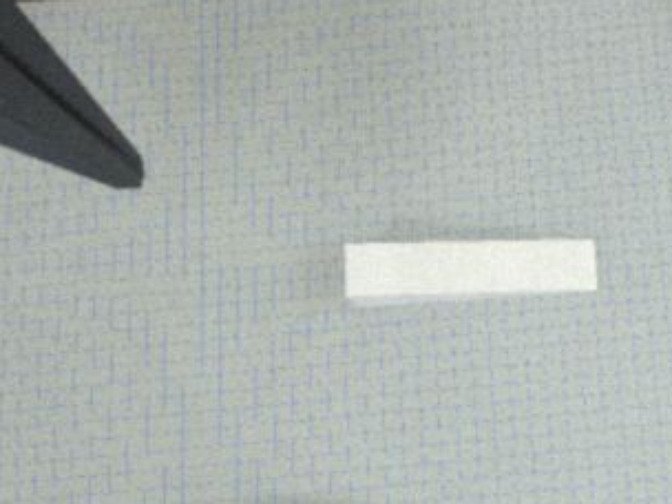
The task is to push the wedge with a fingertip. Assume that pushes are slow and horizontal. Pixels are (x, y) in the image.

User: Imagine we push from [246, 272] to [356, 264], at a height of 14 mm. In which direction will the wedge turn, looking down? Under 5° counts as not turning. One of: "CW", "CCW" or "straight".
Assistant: straight
